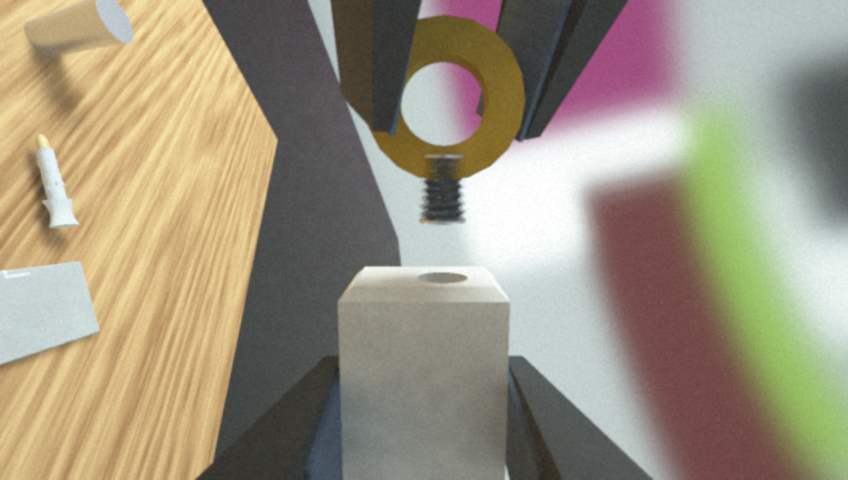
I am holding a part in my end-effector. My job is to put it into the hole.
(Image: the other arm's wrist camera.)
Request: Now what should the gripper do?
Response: It's lined up and straight, so guide it straight in.

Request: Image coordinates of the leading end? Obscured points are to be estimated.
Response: [442, 222]

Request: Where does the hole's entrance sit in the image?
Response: [442, 277]

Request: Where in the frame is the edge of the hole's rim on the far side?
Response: [442, 271]

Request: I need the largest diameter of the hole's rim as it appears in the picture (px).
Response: 51 px

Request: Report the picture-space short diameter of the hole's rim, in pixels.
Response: 11 px

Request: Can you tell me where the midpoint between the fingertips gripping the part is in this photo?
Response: [441, 123]

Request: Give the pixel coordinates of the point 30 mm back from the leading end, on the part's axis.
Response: [443, 66]

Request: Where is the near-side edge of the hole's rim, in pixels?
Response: [442, 283]

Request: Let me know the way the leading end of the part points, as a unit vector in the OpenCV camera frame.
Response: [0.00, 0.99, 0.14]

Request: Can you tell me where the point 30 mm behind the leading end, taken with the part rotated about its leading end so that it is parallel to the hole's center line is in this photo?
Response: [443, 66]
